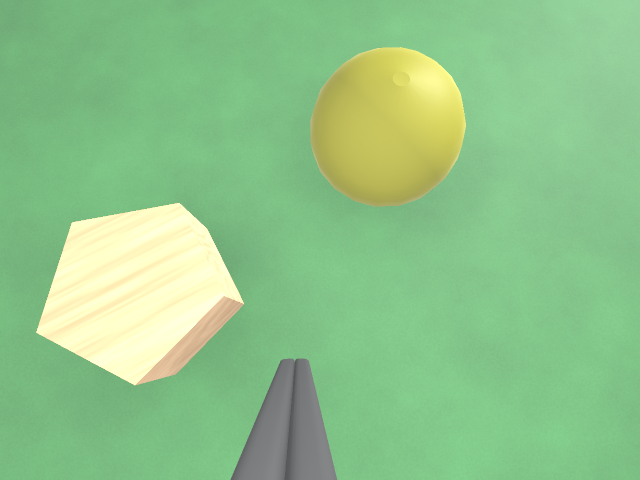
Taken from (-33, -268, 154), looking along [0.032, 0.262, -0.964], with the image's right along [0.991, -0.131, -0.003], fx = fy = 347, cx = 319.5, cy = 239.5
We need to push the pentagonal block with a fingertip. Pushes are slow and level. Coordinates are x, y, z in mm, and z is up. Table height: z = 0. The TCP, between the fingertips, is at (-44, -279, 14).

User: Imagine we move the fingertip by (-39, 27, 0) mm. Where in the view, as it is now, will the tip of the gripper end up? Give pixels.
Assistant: (189, 310)

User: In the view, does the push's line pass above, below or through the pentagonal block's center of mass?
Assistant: Through it

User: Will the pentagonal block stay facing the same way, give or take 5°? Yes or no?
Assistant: Yes

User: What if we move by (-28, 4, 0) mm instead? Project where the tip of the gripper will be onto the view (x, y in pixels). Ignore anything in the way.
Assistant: (220, 368)
